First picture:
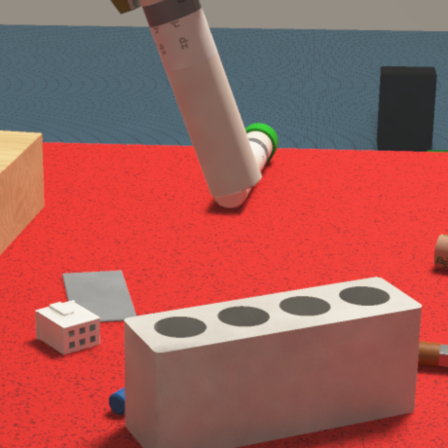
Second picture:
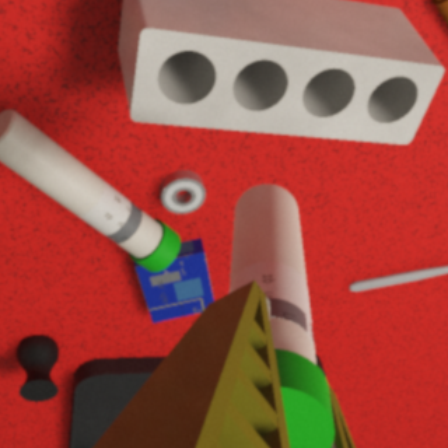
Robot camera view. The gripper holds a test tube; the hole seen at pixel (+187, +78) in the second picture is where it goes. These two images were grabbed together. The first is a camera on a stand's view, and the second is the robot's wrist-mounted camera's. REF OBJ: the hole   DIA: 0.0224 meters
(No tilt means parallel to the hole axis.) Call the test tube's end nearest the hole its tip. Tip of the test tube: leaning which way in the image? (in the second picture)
Right
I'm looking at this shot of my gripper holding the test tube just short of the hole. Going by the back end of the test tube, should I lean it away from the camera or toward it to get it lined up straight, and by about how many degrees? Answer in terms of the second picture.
Away from the camera, 19°
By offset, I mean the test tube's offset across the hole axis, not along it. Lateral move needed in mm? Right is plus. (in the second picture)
-12.2 mm
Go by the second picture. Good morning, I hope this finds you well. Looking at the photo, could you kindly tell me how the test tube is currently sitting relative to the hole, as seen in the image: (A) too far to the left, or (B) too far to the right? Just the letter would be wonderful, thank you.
B
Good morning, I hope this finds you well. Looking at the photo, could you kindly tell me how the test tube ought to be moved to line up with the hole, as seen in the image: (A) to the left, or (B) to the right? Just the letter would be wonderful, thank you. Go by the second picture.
A
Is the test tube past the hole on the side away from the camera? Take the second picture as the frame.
Yes
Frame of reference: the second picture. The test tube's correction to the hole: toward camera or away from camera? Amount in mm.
Toward camera, 19.2 mm.
